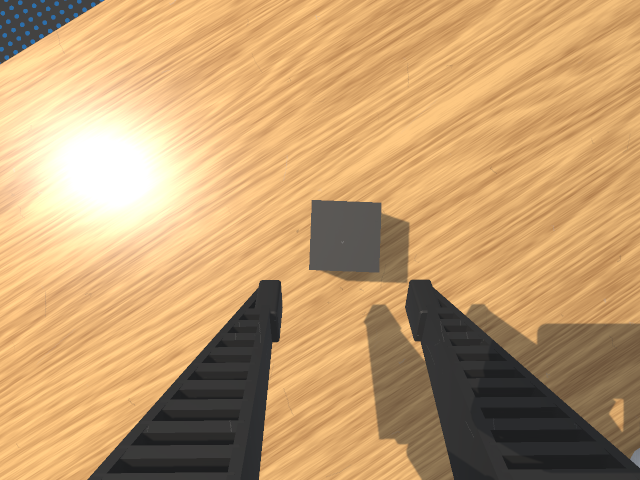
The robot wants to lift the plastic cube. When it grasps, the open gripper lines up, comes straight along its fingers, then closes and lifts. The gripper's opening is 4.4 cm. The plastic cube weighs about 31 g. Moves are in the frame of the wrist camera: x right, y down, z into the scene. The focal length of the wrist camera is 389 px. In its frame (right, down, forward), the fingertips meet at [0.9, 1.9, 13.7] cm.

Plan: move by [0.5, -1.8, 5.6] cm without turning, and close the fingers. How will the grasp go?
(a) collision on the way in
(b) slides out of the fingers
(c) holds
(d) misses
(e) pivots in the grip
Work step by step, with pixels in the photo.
Open fingertips: [303, 243] and [391, 243]
Their height above the table: 2.0 cm
Way in: clear.
The fingers overlap it by 1.8 cm from their tips.
Width at the pads: 3.2 cm
Once gripped, the pads press on it head-on.
Weight: about 31 g
Center of mass: [343, 237]
The pads can hold that.
Answer: c
